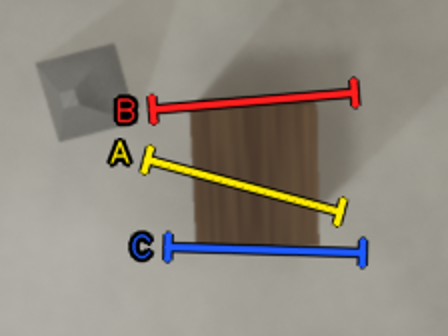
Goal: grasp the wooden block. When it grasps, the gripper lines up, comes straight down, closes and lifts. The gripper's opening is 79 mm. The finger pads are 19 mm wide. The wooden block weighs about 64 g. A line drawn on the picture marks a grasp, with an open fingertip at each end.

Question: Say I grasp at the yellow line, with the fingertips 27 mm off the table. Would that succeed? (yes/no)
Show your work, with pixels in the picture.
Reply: Open fingertips: [147, 159] and [340, 211]
Way in: clear.
The fingers overlap it by 16 mm from their tips.
Width at the pads: 51 mm
Once gripped, the pads press on it about 10° from head-on.
Weight: about 64 g
Center of mass: [255, 167], 8 mm horizontally from the middle of where it's gripped
The pads can hold that.
Answer: yes
